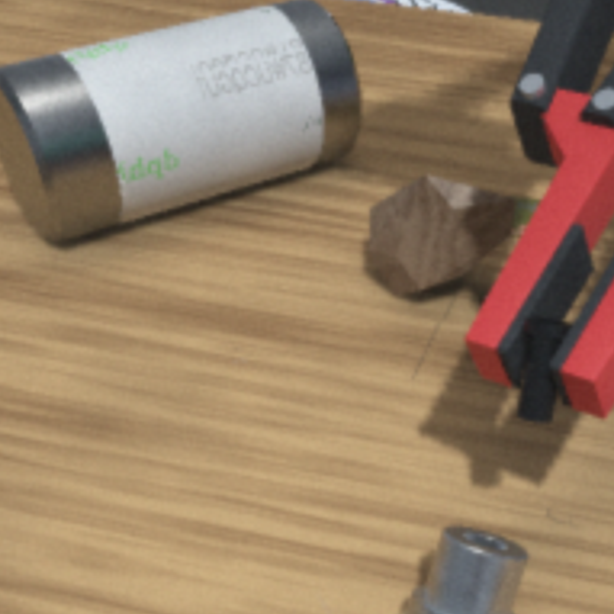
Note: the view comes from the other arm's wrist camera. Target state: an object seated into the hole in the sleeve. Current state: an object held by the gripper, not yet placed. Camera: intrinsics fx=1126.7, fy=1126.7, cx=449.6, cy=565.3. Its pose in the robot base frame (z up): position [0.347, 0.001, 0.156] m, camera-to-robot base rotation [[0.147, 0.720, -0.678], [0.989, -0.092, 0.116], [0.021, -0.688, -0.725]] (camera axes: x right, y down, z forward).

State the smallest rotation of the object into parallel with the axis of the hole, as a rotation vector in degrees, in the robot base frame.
[-7, -3, -3]

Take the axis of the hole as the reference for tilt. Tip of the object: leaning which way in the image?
Right

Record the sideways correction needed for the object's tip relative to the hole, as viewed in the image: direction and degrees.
Left, 7°

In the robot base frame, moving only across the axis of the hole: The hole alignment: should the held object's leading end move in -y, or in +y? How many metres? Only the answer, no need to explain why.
-y, 0.0024 m

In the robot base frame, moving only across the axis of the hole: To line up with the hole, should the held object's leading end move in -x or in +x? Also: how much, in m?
+x, 0.0024 m

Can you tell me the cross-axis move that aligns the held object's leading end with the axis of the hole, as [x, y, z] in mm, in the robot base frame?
[2.4, -2.4, 2.3]

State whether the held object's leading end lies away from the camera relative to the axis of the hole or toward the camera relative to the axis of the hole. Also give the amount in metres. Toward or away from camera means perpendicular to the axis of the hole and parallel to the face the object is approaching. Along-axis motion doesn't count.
Can't tell exactly from this view: somewhere between 0.0010 m toward and 0.0090 m away. I'd look again from closer, or from another side.

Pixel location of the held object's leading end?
(533,418)

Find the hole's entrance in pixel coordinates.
(486,541)

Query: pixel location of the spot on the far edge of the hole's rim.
(487,536)

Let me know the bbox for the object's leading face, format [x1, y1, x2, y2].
[515, 413, 552, 423]

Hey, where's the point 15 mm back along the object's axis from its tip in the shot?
(549,329)

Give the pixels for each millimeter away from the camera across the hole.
1.3

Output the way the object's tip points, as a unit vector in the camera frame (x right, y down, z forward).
[-0.15, 0.93, 0.33]

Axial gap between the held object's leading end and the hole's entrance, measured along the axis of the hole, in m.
0.0219 m

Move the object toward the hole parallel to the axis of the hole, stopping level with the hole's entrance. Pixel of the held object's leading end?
(497,539)
